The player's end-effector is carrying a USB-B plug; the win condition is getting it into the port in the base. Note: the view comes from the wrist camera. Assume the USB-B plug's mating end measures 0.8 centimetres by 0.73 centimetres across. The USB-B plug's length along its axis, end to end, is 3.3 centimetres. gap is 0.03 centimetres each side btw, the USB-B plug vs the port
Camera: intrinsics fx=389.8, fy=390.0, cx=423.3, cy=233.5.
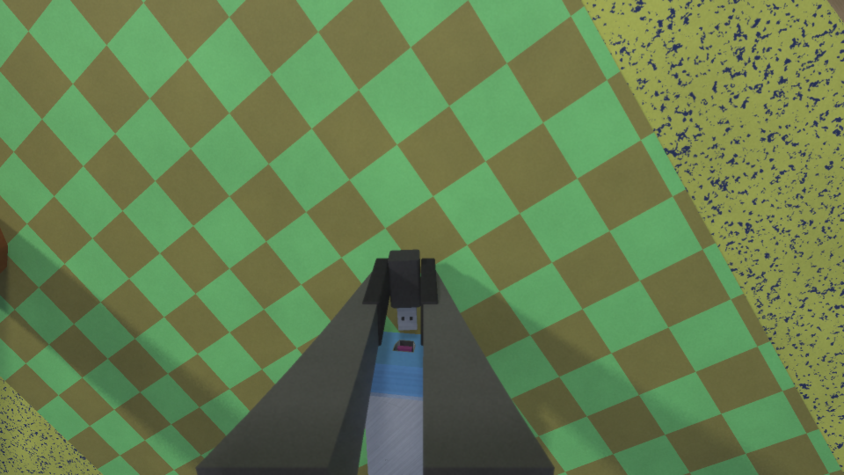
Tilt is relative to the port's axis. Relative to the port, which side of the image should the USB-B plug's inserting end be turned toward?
Left
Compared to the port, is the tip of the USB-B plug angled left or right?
Right.
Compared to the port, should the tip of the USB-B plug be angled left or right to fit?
Left.
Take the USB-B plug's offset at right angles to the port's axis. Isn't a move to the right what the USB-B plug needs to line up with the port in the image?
No
